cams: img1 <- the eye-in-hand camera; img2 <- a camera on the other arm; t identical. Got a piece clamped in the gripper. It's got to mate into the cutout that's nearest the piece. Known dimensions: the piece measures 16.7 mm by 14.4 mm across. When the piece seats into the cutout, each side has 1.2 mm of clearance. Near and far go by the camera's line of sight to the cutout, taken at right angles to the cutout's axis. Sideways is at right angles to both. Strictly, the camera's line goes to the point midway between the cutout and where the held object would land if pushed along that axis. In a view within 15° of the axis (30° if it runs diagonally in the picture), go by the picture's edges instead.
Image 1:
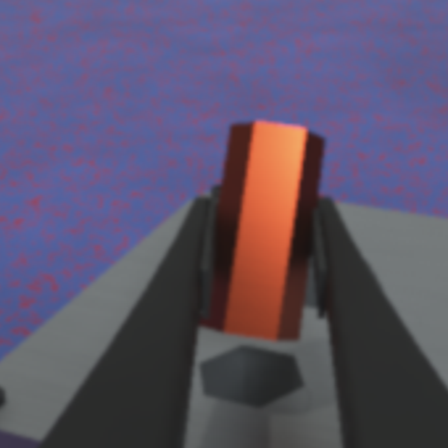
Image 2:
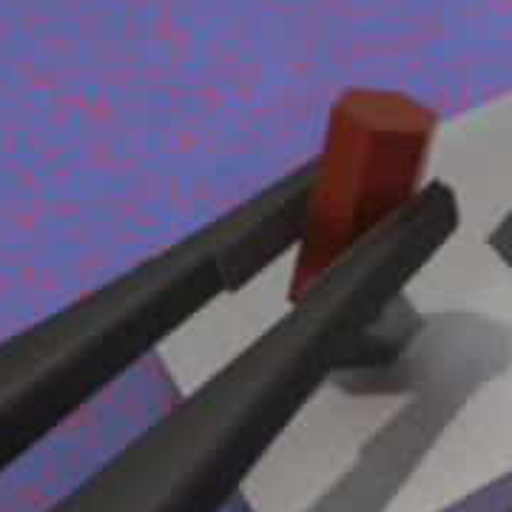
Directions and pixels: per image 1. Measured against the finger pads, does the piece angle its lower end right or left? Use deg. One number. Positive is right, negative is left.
-8
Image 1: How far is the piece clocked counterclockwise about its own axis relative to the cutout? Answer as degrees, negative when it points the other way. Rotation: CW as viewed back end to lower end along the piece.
21
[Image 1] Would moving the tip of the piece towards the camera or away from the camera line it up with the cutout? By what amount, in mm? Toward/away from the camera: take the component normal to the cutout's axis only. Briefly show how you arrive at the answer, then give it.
Image 1: lower end at [249, 334], cutout at [250, 374]
Image 2: lower end at [339, 300], cutout at [365, 330]
Let g be the gap along the axis, d the offset away from image 1's camera, and s the offset to the right in image 1
s ≈ -0.3 mm
In image 1 it looks 6.2 mm out along the axis: 0.85 g + 0.52 d = 6.2
In image 2 it looks -2.3 mm across the axis (right is positive): 0.82 d + 0.57 s = -2.3
Solving: g = 8.9 mm, d = -2.6 mm
=> Away, 2.6 mm
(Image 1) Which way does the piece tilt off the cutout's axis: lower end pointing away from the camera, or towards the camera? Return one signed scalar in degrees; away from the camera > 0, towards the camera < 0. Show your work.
If it were straight, the piece would be seen about 60° from end-on
It's seen about 87° from end-on
Its back end leans 87 - 60 = 27° away from the camera, so its lower end points towards the camera
=> -27
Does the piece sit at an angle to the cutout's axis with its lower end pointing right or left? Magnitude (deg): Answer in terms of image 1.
Left, 9°
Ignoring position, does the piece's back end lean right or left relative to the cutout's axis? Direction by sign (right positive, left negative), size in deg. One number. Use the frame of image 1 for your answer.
9
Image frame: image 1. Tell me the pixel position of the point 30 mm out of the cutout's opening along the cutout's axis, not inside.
[250, 207]
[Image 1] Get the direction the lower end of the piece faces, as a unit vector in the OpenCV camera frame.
[-0.15, 0.96, -0.25]
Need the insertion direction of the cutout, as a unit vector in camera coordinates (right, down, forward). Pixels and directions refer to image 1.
[0.00, 0.98, 0.20]
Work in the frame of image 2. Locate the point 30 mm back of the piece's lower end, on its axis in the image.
[381, 131]
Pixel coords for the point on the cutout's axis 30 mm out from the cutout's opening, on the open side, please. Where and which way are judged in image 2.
[320, 190]
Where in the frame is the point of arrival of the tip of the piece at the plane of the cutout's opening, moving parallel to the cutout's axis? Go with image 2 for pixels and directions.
[352, 340]
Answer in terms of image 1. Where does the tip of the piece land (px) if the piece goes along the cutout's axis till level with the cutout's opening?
[249, 383]
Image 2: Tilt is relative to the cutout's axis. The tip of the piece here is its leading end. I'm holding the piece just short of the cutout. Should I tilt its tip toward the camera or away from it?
Away from the camera.
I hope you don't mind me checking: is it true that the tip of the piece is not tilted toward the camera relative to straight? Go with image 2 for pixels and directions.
No
